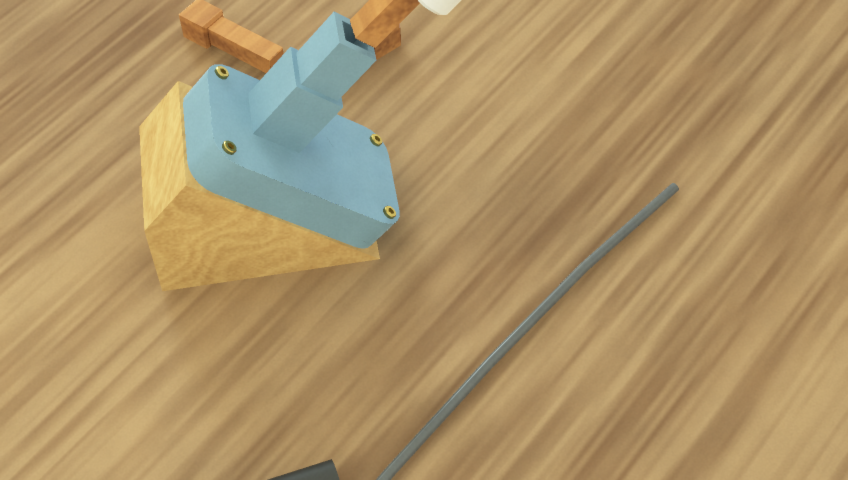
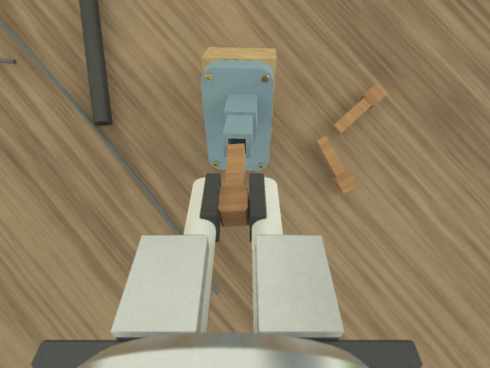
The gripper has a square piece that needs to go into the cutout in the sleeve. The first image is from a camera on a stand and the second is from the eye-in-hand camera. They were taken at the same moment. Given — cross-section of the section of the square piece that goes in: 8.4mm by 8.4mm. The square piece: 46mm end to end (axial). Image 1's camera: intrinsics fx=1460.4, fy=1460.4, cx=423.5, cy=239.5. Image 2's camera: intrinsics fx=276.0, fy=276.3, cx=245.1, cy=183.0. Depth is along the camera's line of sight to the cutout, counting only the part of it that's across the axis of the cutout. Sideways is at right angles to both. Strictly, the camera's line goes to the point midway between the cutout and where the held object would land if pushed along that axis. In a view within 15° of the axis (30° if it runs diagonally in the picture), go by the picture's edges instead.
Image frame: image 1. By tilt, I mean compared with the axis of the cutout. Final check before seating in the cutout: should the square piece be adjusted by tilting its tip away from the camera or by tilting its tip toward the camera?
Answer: It should be adjusted by tilting its tip 5° away from the camera.

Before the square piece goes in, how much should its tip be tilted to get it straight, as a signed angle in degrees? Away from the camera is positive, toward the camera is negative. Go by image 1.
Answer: +5°

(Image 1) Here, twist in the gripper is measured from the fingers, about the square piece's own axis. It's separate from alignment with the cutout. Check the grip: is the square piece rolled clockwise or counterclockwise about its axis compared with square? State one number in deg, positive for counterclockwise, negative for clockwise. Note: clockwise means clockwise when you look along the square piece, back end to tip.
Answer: 5

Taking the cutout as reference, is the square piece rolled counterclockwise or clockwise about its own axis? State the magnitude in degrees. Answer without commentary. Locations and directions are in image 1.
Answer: Counterclockwise, 5°
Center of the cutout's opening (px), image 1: [355, 35]
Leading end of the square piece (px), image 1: [361, 34]
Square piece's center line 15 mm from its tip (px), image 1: [392, 3]
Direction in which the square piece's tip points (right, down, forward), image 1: [-0.66, 0.59, 0.46]
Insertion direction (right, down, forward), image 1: [-0.62, 0.57, 0.54]
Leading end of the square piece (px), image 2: [236, 150]
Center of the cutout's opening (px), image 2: [237, 146]
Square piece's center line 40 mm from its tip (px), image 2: [234, 208]
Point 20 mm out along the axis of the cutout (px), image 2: [233, 169]
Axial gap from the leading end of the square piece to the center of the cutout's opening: 1 mm
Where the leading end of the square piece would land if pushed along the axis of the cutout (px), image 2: [237, 148]
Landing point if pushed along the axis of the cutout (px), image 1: [359, 37]

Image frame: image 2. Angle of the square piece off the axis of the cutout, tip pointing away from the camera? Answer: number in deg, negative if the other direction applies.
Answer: -4

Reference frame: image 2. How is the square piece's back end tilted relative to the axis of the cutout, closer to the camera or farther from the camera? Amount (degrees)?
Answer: Farther, 4°
